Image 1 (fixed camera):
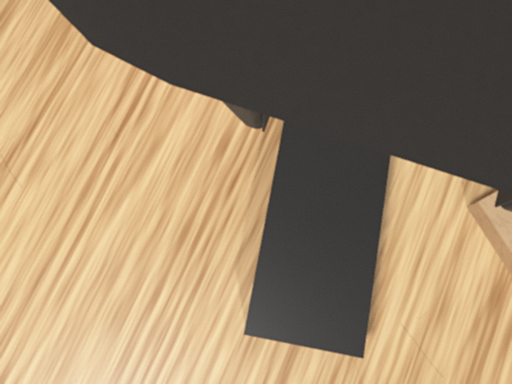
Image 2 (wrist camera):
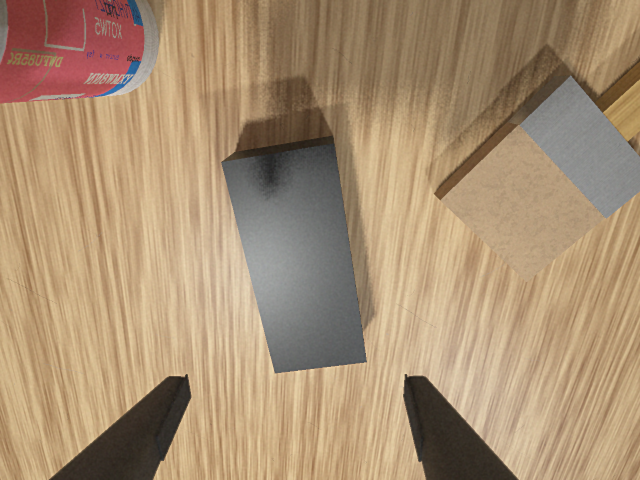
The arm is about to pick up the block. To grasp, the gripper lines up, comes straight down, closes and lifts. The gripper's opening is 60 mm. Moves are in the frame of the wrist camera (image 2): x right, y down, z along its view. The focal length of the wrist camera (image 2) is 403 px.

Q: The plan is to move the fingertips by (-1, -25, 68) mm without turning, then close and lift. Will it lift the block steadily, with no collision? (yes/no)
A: no

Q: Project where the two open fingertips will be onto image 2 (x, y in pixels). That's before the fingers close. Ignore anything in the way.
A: (236, 274) and (369, 273)

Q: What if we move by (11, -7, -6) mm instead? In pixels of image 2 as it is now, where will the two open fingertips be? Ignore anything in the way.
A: (223, 366) and (449, 365)
